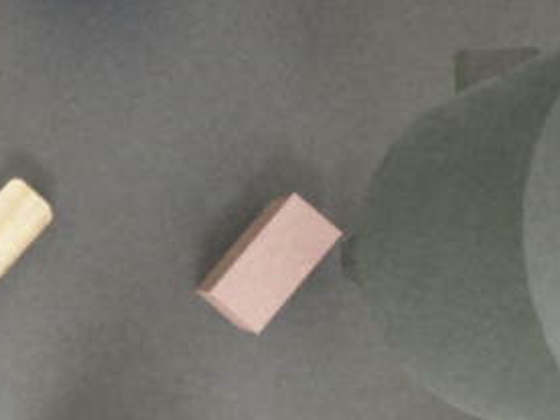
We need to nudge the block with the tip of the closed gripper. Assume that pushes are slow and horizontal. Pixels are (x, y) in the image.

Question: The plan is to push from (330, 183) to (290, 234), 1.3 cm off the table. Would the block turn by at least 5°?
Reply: No.
